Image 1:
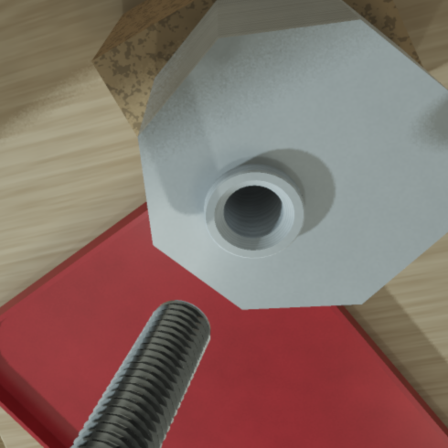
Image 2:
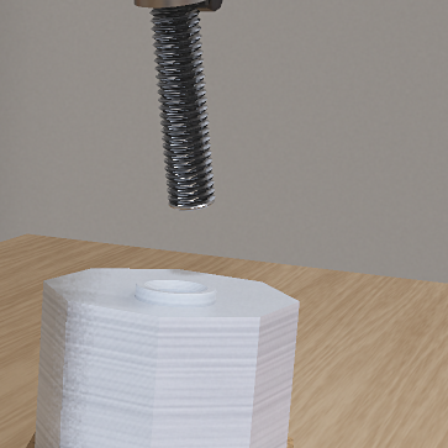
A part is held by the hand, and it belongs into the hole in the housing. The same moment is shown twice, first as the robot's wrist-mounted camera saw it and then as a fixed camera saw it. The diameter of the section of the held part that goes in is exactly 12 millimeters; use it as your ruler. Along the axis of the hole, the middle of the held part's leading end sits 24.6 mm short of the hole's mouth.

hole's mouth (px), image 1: (253, 216)
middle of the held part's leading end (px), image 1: (182, 325)
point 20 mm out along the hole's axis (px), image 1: (259, 262)
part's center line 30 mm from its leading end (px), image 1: (128, 426)
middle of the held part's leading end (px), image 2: (191, 203)
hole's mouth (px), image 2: (175, 286)
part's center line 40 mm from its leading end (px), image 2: (177, 43)
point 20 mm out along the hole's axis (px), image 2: (181, 210)
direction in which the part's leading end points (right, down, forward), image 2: [0.12, 0.92, 0.37]
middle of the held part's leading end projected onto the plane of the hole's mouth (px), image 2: (184, 300)
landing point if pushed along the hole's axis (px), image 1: (186, 261)

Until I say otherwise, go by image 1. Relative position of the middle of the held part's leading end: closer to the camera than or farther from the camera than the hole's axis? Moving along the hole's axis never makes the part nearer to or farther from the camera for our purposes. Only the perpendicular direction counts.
farther

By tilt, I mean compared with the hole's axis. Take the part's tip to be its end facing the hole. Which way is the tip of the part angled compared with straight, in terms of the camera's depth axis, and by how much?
Away from the camera, 2°

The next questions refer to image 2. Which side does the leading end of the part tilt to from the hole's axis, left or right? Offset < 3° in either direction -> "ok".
right

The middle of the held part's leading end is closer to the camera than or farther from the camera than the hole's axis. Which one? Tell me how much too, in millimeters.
closer, 18.5 mm

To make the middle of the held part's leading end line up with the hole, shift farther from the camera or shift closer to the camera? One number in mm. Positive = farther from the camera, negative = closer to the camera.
+18.5
